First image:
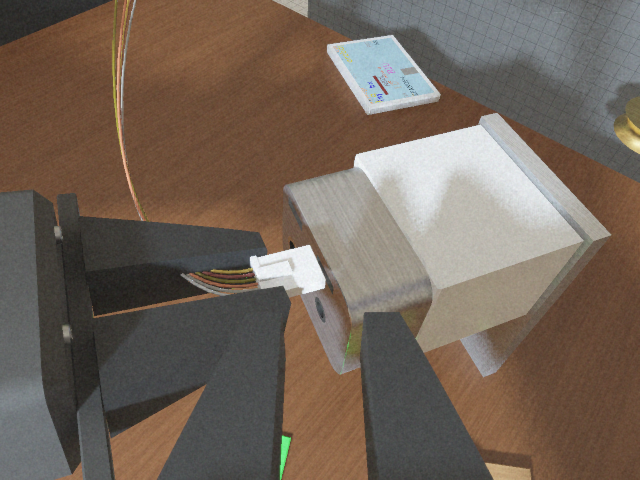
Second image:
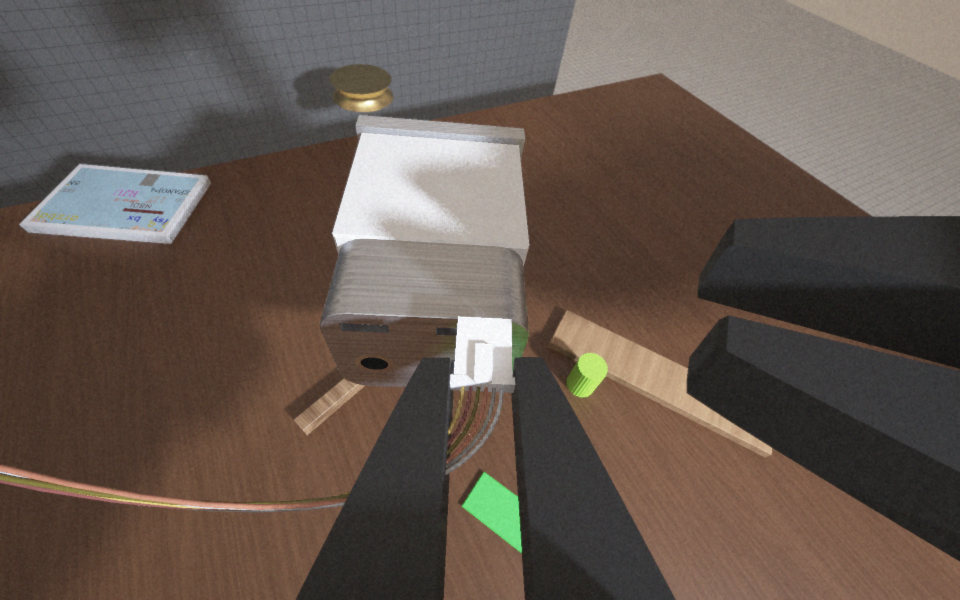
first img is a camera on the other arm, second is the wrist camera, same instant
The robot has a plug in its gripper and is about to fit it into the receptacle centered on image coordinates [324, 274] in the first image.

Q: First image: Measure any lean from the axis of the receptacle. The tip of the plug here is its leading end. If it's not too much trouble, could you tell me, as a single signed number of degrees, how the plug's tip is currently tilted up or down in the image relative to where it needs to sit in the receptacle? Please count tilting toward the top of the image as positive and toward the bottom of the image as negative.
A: -2°

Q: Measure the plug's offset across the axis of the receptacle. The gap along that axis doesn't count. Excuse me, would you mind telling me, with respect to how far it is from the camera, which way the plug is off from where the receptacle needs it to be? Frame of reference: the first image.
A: Too near the camera

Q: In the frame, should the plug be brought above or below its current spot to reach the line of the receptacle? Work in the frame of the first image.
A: Below

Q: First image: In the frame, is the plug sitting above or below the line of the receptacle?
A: Above

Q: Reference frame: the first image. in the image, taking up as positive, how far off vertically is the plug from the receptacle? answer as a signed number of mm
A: +4 mm
